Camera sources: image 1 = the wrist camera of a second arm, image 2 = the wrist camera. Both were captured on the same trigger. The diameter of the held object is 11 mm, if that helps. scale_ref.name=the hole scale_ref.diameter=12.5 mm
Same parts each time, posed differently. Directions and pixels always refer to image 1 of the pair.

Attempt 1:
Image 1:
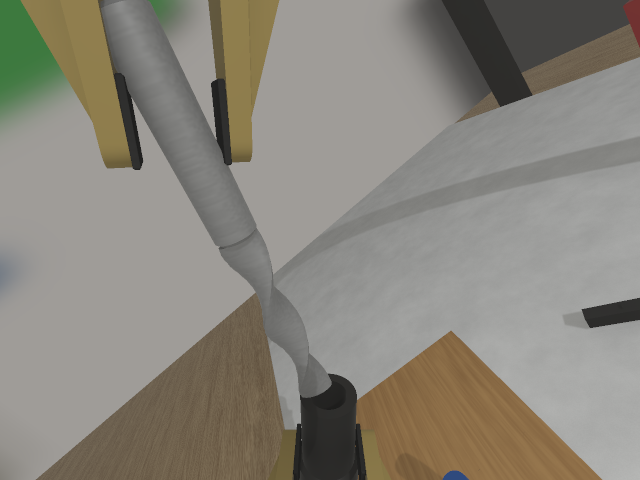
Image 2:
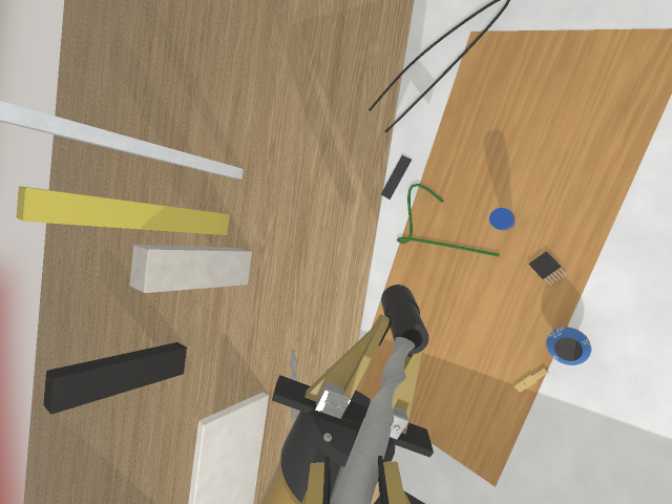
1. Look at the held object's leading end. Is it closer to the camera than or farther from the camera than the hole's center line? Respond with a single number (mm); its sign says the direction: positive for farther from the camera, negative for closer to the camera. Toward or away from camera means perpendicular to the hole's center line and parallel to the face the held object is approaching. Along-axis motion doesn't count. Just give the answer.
-1
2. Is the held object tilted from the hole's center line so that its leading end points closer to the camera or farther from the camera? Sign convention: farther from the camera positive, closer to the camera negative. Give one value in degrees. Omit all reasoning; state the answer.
9

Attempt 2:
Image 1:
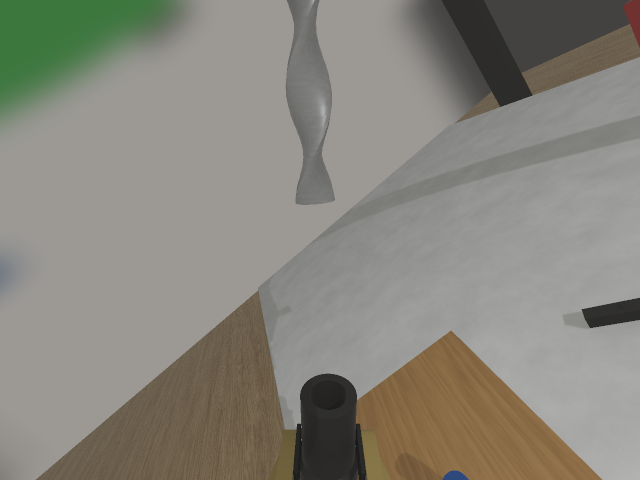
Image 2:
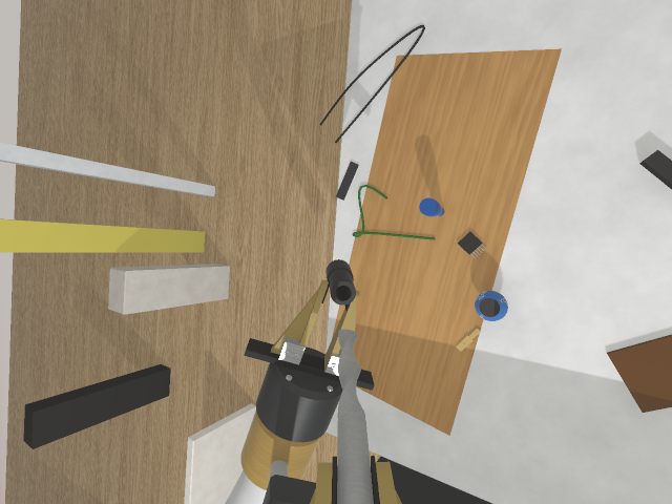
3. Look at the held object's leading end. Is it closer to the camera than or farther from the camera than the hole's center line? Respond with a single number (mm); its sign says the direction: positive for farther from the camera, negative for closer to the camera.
2
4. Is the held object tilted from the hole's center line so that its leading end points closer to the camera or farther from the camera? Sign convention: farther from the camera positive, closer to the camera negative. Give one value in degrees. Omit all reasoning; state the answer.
6

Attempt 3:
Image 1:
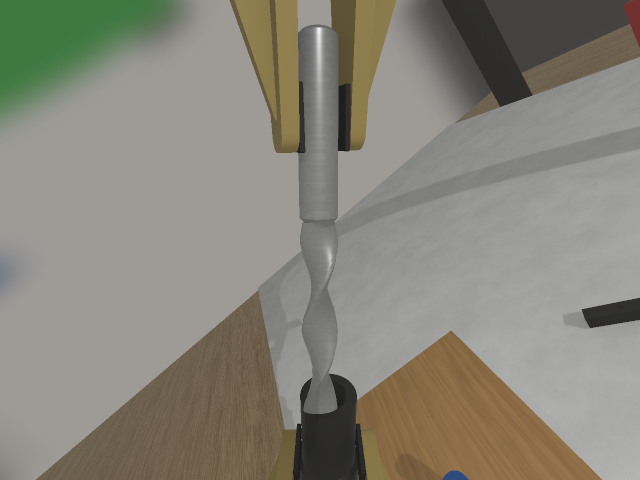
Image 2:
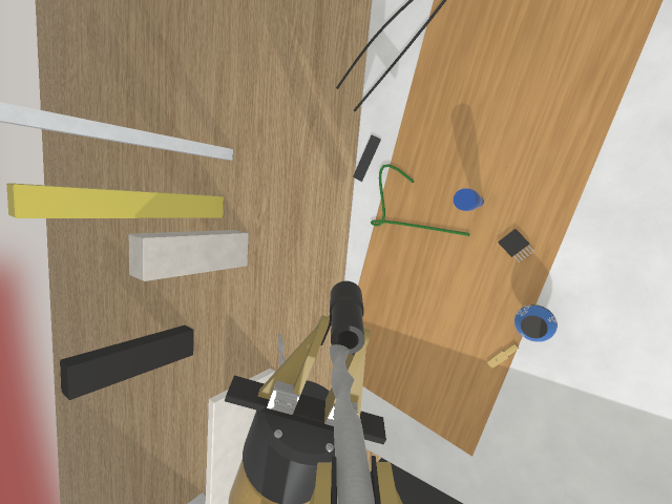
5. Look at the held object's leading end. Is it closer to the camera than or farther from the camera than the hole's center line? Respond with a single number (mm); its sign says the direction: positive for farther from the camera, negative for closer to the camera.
-7
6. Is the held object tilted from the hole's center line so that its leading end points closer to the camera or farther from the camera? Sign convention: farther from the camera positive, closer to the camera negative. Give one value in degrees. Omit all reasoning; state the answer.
-10
